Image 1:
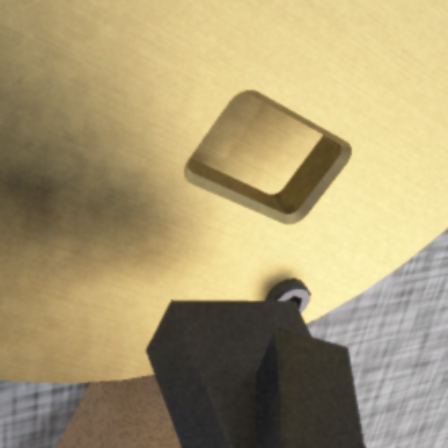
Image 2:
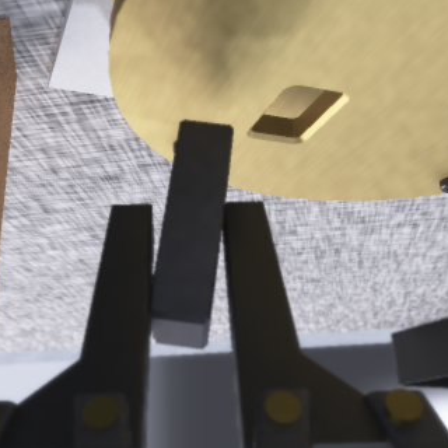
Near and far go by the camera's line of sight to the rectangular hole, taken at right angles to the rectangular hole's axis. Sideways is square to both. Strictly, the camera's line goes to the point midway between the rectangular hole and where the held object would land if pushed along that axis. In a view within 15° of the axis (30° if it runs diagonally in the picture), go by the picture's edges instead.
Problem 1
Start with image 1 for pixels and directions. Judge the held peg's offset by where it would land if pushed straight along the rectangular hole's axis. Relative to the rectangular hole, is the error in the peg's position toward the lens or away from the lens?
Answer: Away from the lens
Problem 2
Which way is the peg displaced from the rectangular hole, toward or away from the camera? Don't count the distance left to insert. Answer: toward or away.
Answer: away
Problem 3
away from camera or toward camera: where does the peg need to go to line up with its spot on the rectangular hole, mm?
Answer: toward camera, 8 mm
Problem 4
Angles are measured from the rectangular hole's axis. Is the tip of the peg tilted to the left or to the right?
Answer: The tip is tilted to the right.
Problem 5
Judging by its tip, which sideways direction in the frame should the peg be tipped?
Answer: Left
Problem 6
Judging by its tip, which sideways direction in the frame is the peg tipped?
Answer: Right
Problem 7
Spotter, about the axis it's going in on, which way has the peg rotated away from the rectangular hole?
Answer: Counterclockwise
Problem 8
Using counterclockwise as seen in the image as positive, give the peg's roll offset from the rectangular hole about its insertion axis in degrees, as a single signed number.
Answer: 19
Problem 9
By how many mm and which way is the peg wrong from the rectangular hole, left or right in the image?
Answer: 17 mm left
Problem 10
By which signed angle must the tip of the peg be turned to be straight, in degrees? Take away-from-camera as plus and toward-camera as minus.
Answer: +4°
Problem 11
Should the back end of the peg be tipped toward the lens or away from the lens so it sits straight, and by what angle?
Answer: Toward the lens, 4°
